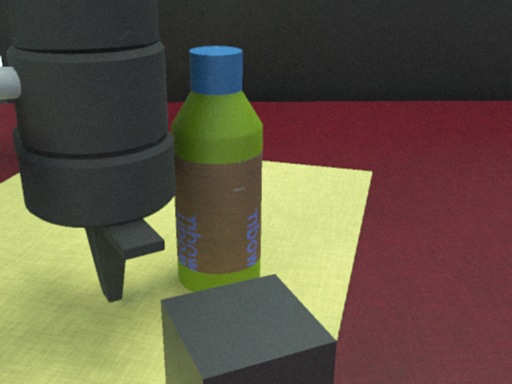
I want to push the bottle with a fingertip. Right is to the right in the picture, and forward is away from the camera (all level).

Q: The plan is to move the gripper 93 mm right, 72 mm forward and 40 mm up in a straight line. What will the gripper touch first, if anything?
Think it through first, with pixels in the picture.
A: Path of the gripper's tip: (112, 297) to (275, 184)
Height above the table: 5 mm to 45 mm
After 6 mm, the body of the gripper hits the bottle at (175, 131).
Answer: The bottle
